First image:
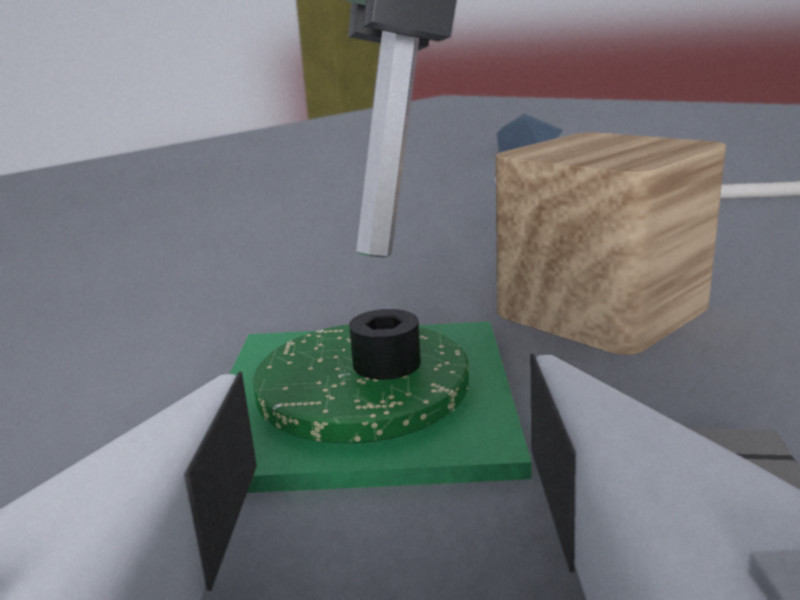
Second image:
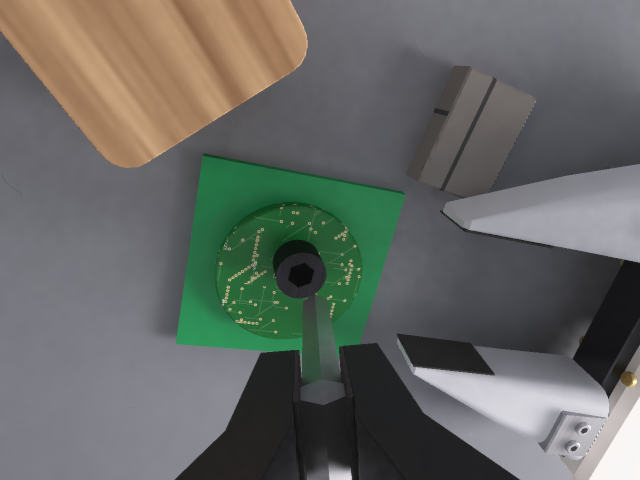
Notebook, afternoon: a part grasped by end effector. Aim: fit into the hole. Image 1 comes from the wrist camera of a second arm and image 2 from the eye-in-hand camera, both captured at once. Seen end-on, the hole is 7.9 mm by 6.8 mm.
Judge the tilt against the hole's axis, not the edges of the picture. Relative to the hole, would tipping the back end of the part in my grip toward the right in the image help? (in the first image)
No
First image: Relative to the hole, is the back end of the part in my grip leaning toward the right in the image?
Yes
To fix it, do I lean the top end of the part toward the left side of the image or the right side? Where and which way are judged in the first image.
Left side
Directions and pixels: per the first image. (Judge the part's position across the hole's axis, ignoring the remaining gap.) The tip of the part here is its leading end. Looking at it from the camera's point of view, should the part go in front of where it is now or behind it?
behind
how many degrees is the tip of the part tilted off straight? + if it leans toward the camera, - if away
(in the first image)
+11.1°
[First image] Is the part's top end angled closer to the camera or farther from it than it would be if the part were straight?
It's angled farther from the camera.
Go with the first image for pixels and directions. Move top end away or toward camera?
toward
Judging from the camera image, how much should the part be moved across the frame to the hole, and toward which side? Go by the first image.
1.0 mm toward the right
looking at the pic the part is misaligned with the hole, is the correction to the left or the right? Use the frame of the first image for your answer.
to the right
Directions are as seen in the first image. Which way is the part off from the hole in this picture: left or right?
left
